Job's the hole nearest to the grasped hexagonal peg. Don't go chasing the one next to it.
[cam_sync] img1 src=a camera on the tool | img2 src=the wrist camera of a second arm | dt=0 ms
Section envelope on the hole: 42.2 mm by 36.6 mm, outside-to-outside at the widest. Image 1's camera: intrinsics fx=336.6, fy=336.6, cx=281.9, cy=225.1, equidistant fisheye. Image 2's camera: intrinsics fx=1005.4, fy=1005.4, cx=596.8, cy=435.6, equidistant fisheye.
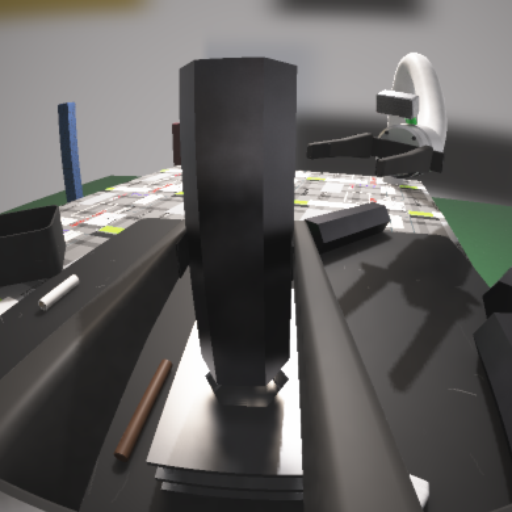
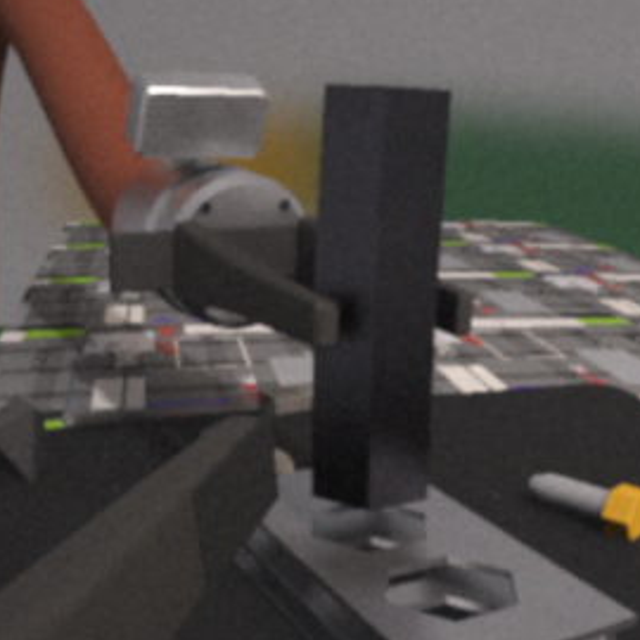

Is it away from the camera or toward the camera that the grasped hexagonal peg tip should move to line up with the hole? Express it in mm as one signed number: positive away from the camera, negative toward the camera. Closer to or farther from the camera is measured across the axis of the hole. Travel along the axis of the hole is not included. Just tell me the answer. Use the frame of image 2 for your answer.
-0.1
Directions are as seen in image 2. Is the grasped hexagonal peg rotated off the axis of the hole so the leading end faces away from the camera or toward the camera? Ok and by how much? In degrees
0.0 deg
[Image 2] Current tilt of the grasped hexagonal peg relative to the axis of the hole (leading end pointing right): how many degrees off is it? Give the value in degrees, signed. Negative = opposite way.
0.0
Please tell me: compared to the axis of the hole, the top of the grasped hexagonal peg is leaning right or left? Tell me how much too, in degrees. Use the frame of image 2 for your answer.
0.0 deg
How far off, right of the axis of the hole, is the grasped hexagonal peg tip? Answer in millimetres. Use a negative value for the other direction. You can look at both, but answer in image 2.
0.1
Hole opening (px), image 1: (246, 378)
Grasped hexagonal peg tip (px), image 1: (244, 358)
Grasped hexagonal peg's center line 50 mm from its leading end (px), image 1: (239, 263)
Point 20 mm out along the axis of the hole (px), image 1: (244, 347)
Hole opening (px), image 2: (369, 524)
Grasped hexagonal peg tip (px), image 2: (370, 485)
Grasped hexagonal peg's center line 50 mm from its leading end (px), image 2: (375, 333)
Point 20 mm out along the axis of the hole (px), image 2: (370, 466)
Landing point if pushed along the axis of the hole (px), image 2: (370, 524)
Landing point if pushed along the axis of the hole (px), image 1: (246, 378)
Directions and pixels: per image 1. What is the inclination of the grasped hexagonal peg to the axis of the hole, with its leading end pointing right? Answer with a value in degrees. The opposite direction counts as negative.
0.0
